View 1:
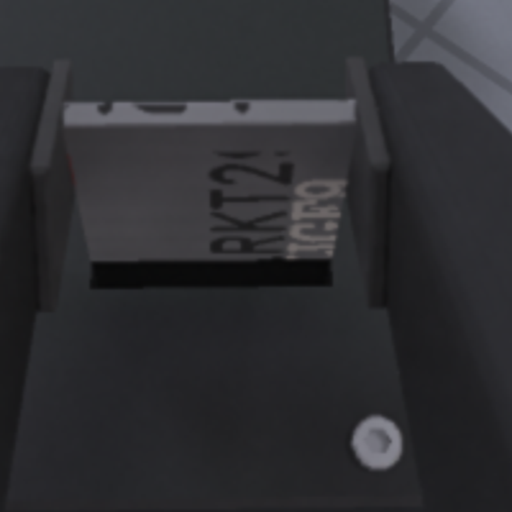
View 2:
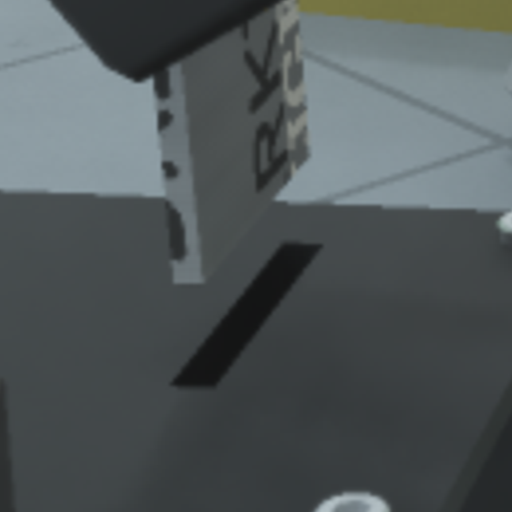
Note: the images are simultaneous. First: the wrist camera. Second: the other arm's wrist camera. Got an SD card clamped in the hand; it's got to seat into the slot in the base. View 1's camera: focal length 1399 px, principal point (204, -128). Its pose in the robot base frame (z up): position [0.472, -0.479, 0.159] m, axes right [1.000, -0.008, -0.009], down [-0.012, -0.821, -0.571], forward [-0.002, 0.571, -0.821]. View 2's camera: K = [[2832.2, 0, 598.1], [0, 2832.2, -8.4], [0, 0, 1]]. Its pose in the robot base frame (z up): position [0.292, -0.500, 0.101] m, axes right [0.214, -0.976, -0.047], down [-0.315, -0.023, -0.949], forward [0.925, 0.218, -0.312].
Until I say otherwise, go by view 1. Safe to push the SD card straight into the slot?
Yes. It's lined up and straight, so slide it straight in.
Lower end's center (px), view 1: (211, 250)
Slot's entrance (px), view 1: (211, 271)
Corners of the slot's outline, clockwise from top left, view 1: (91, 257), (331, 254), (333, 286), (89, 289)
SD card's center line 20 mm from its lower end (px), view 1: (210, 171)
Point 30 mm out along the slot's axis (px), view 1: (209, 155)
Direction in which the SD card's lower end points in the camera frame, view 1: [0.01, 0.57, 0.82]
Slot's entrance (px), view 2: (250, 311)
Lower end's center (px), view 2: (245, 218)
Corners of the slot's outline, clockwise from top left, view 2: (283, 242), (324, 244), (213, 389), (168, 386)
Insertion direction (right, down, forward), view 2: [0.05, 0.95, 0.31]
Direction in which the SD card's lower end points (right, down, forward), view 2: [0.05, 0.95, 0.31]
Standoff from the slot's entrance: 7.4 mm
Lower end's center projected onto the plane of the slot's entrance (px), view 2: (254, 311)
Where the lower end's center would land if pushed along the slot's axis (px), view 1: (211, 274)
